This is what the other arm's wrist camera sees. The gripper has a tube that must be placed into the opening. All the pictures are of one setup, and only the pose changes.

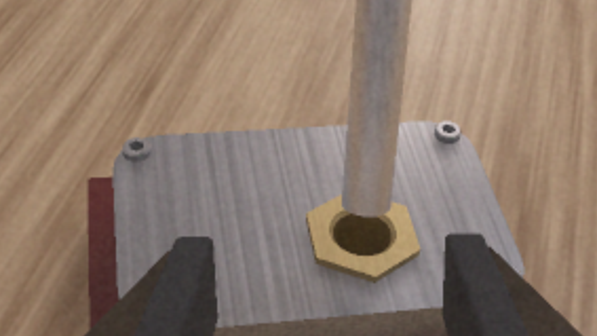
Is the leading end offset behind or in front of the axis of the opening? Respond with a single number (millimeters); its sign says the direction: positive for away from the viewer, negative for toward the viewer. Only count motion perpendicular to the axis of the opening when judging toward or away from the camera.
-7

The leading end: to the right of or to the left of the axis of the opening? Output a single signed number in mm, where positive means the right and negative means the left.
0
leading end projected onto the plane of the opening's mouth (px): (357, 255)

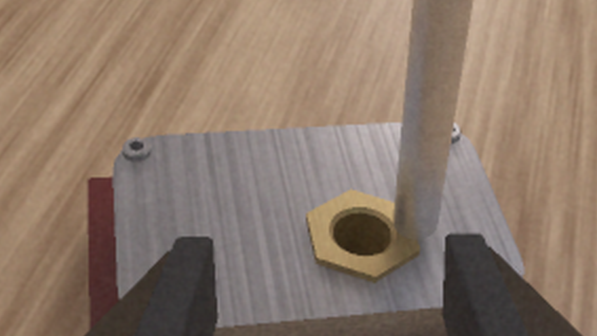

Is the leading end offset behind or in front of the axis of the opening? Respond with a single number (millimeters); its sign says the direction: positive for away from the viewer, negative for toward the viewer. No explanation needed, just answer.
+5

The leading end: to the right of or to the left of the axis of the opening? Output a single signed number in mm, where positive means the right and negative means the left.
+11
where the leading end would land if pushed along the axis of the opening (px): (414, 224)

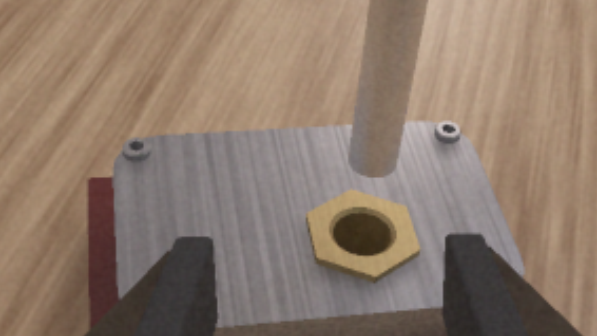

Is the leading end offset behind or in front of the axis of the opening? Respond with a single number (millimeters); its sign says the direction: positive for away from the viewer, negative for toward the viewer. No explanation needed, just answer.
0

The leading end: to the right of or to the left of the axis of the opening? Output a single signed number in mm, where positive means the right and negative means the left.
0
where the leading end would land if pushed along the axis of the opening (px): (360, 232)

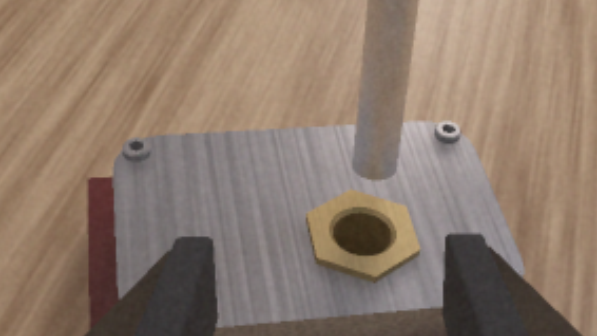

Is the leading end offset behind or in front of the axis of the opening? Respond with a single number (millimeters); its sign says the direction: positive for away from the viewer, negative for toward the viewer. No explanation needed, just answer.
+13

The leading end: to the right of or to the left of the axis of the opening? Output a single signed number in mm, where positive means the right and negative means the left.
0
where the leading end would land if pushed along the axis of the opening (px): (370, 190)

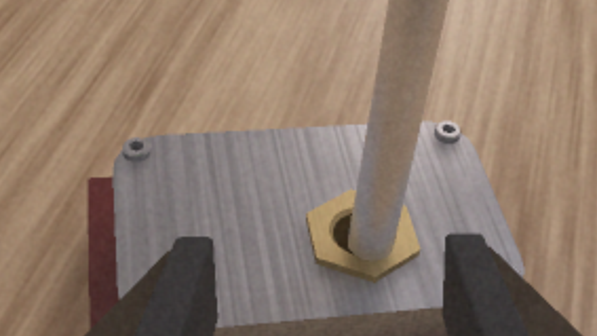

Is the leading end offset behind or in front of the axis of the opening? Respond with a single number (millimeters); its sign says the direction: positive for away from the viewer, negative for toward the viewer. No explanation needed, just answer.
-4

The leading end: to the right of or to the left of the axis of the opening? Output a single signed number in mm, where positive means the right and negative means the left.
+2
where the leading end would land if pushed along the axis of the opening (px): (370, 245)

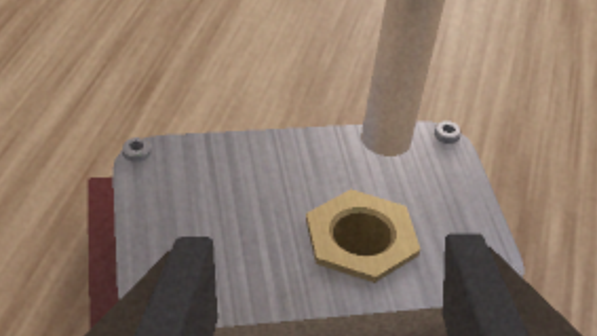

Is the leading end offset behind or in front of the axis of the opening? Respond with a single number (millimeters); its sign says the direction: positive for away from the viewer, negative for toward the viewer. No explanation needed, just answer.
-1

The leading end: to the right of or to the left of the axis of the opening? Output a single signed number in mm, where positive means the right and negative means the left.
+1
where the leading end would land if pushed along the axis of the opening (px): (369, 235)
